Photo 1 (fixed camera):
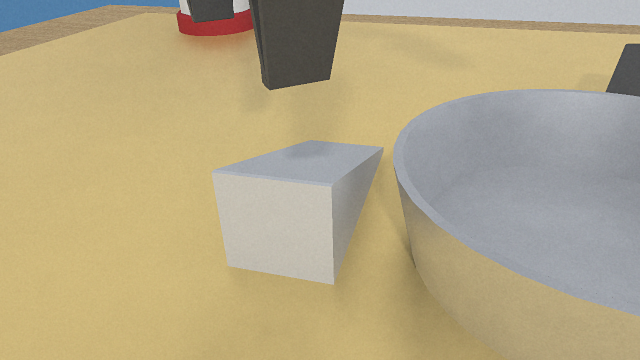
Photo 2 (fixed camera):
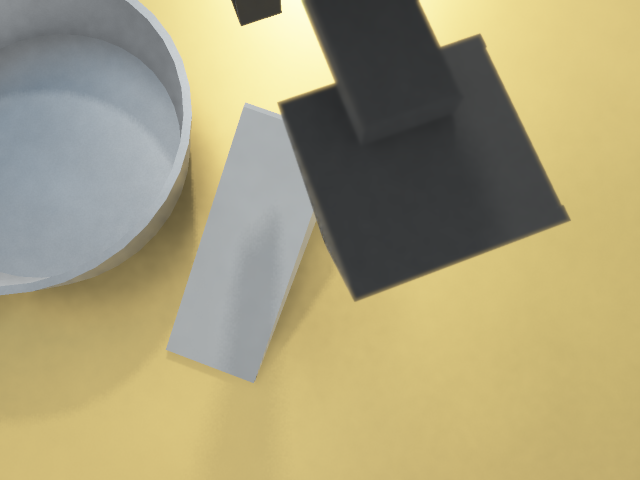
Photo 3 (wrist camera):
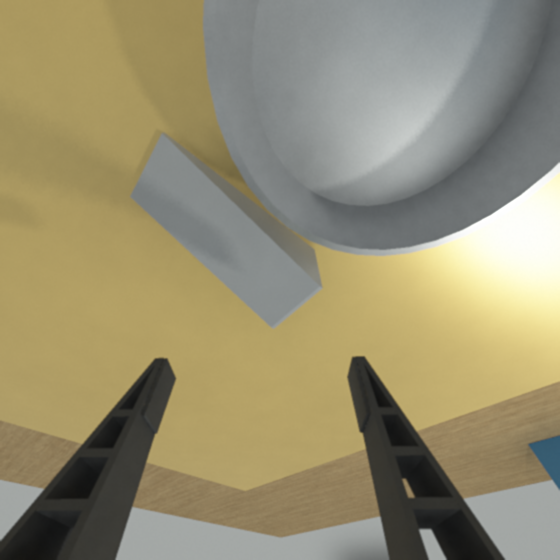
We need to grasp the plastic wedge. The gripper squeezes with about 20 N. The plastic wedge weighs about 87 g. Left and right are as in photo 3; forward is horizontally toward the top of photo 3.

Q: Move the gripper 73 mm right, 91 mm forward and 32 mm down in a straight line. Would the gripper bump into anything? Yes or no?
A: No
